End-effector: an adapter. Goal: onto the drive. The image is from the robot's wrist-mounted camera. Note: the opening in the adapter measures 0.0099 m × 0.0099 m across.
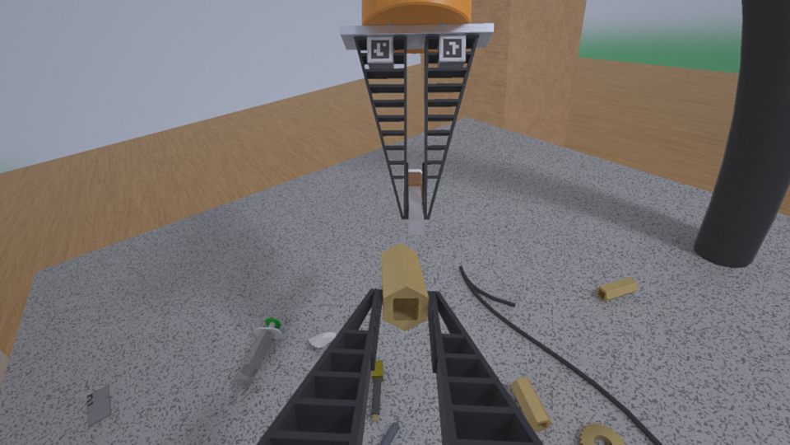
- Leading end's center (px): (398, 261)
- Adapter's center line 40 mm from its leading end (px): (405, 305)
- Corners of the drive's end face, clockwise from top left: (408, 220), (424, 220), (423, 235), (408, 234)
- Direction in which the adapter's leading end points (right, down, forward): [-0.05, -0.33, 0.94]
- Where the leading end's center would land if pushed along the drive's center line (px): (400, 227)
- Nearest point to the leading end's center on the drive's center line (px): (417, 262)
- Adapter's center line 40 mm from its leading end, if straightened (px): (396, 307)
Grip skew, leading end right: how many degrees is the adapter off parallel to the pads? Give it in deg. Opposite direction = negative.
-4.7
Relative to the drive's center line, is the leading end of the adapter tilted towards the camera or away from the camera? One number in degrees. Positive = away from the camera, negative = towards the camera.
1.5
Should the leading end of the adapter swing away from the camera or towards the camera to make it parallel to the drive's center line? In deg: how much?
Towards, 1.5°
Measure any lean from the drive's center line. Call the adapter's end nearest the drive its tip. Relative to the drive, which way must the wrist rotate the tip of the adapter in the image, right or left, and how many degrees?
Right, 5.1 degrees
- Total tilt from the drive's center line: 5.3°
